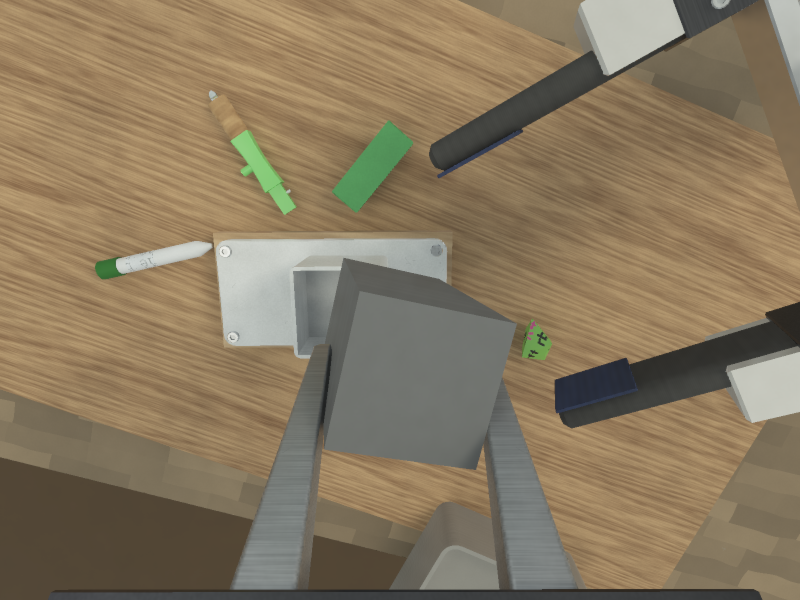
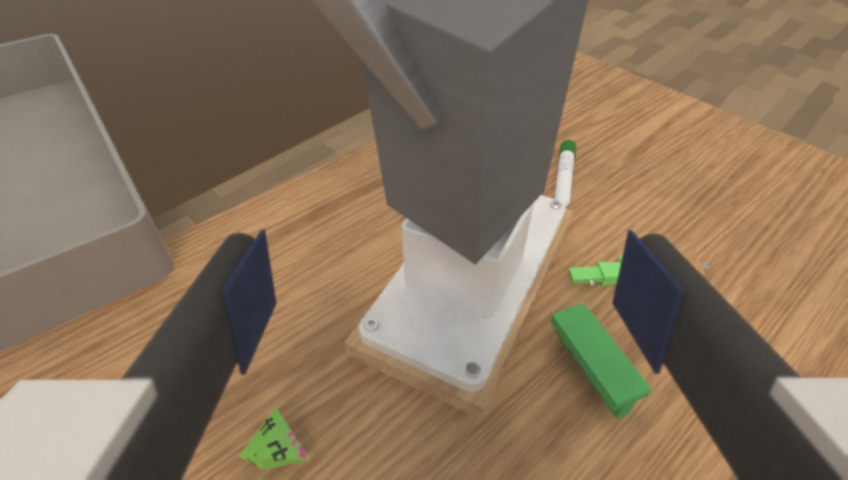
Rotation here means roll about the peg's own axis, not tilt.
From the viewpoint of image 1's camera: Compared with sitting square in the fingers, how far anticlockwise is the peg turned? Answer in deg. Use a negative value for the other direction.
-13.8

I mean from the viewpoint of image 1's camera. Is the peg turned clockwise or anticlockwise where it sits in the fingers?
Clockwise

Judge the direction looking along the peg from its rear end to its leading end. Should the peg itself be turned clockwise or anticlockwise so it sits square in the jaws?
Anticlockwise
